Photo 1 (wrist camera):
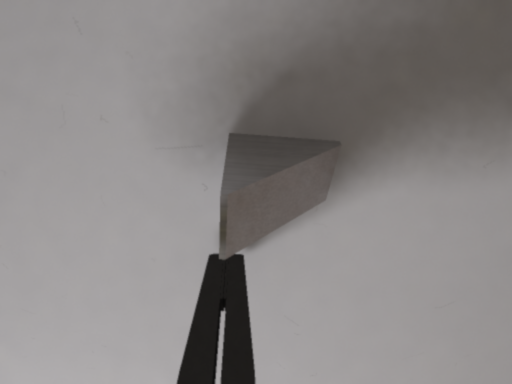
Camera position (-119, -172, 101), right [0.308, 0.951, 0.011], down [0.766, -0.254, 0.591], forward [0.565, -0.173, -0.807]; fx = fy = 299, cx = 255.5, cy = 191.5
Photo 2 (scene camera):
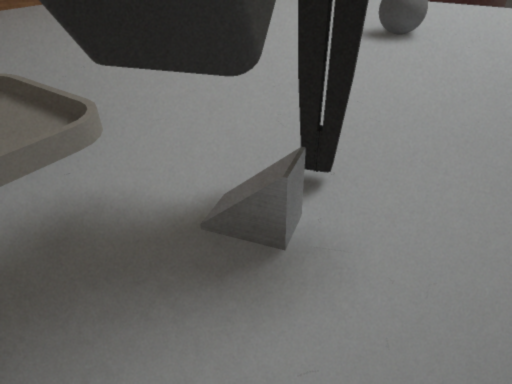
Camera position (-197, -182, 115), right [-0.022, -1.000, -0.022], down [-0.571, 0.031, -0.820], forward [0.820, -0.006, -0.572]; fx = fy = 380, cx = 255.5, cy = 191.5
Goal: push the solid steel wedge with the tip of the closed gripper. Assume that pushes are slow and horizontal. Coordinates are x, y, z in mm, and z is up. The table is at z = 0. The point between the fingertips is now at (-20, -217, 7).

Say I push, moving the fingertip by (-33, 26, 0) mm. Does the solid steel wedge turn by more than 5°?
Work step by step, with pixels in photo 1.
The push goes from (227, 259) to (259, 190).
In photo 1, it goes mostly up.
The center of mass is at (266, 184). Projected to the push's height, it's at (266, 174).
The push's line passes through the center of mass.
Pushing up, through the center of mass, slides it with almost no turn.
Answer: No
